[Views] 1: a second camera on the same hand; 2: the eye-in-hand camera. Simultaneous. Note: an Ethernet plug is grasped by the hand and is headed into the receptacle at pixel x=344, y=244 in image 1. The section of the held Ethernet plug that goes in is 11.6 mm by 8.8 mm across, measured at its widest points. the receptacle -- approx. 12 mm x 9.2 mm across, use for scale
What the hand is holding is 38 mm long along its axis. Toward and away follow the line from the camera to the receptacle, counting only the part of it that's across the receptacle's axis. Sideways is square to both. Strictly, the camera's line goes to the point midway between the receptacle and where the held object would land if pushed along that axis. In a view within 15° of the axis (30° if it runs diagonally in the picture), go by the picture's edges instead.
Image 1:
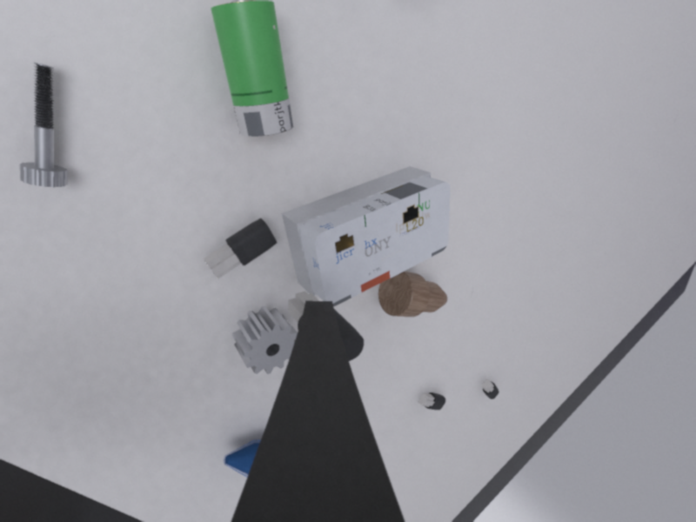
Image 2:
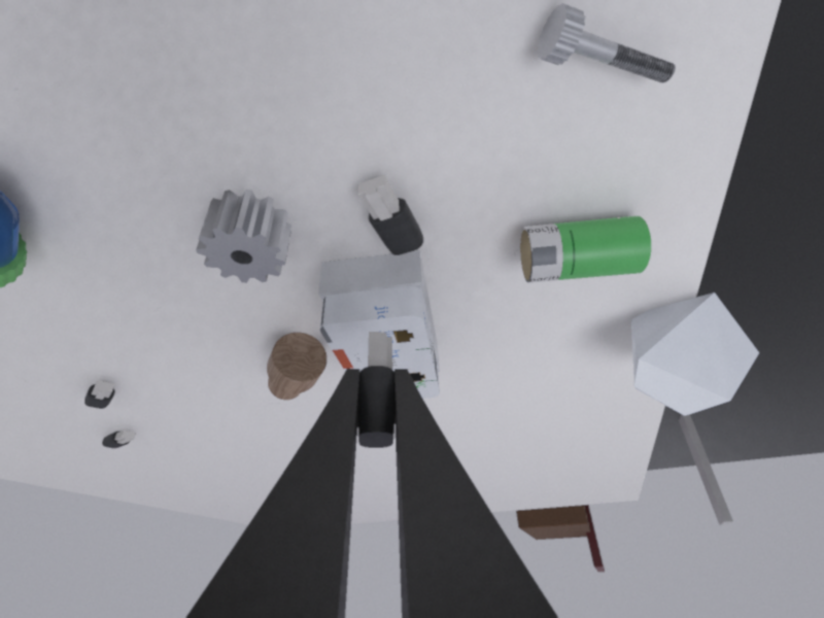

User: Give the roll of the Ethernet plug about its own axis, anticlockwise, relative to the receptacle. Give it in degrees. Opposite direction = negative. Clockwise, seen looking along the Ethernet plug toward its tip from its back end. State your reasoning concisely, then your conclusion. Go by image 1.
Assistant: Across its tip, its midline runs from (288, 305) to (311, 299)
Matched to the receptacle, that would run from (288, 308) to (311, 297)
So it's rolled about 12° clockwise
Answer: -12

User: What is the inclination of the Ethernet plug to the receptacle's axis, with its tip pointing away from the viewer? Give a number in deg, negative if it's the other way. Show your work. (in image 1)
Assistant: Tip at (300, 302)
10 mm back along its center line: (310, 313)
If it were straight, that would be at (310, 313)
The difference has a component of 0.0 px toward the viewer
At about 1.69 px/mm, that's 0.0 / 1.69 = 0.0 mm
Its back end leans asin(0.0 / 10) = 0° that way
Answer: 0

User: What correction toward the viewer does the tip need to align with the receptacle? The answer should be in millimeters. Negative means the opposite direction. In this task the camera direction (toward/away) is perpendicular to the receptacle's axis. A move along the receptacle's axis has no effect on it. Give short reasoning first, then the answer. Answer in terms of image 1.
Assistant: Image 1: tip at (300, 302), receptacle at (344, 244)
Image 2: tip at (377, 339), receptacle at (401, 336)
Let g be the gap along the axis, d the offset away from image 1's camera, and s the offset downward in image 1
s ≈ 36.3 mm
In image 1 it looks -2.2 mm out along the axis: 0.65 g + 0.75 d - 0.11 s = -2.2
In image 2 it looks -9.2 mm across the axis (right is positive): -0.76 d - 0.65 s = -9.2
Solving: g = 24.6 mm, d = -18.9 mm
Answer: -18.9

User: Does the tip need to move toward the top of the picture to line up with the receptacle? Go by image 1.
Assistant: yes
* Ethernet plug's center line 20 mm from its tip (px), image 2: (376, 389)
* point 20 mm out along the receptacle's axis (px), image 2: (402, 374)
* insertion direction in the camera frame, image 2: [-0.02, -0.83, 0.56]
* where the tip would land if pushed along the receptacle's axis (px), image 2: (378, 287)
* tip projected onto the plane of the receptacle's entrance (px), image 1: (278, 279)
